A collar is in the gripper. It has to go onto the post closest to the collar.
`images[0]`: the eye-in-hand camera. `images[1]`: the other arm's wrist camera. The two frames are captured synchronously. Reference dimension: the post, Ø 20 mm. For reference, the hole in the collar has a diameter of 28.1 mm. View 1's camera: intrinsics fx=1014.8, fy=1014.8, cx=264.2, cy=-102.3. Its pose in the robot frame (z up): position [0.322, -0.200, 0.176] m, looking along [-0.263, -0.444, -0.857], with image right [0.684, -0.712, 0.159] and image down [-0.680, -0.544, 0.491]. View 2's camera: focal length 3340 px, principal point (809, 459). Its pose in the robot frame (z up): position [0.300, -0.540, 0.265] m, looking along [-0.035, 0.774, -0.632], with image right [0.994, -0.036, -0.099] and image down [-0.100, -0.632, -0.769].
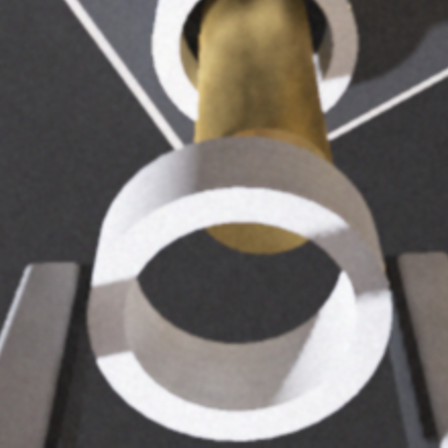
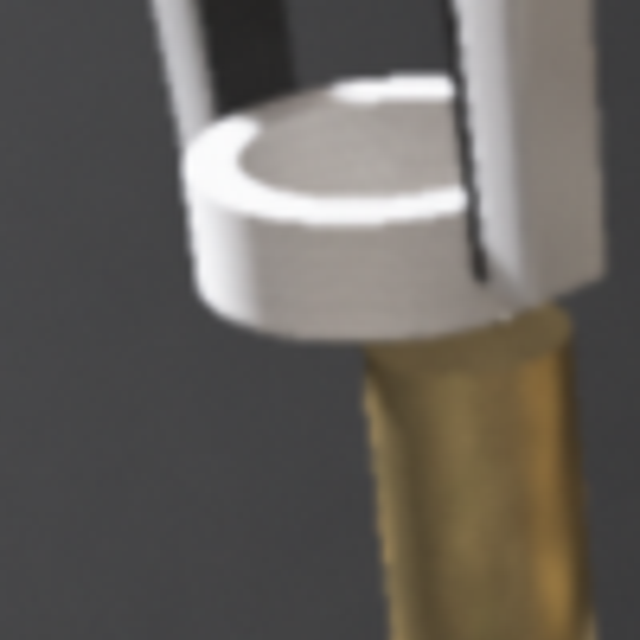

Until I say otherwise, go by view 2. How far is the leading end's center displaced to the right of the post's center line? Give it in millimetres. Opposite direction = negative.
-6
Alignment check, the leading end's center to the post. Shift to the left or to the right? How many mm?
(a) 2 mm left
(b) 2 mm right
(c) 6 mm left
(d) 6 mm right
d
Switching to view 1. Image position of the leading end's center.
(239, 257)
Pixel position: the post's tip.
(264, 192)
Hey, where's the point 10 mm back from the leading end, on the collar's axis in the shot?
(240, 309)
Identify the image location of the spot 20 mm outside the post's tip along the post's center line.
(269, 290)
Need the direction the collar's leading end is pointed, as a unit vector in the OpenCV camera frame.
[-0.03, -0.30, 0.95]
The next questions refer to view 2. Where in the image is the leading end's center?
(397, 264)
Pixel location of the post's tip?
(467, 332)
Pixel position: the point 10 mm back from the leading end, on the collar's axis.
(387, 164)
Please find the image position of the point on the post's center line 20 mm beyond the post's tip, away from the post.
(449, 135)
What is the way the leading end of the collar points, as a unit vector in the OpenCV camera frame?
[0.04, 0.90, 0.44]
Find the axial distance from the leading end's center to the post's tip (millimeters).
8
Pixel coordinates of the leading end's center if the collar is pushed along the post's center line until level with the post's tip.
(404, 337)
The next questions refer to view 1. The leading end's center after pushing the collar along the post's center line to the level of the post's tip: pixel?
(238, 222)
